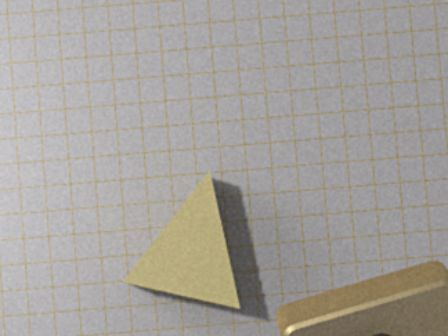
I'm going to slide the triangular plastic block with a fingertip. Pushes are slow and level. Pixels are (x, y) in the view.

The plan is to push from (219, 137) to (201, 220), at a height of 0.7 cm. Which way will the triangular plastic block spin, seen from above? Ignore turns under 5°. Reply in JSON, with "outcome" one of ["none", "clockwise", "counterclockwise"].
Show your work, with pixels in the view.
In the view, it goes mostly down.
The center of mass is at (192, 255).
The push's line passes through the center of mass.
Pushing down, through the center of mass, slides it with almost no turn.
Answer: {"outcome": "none"}
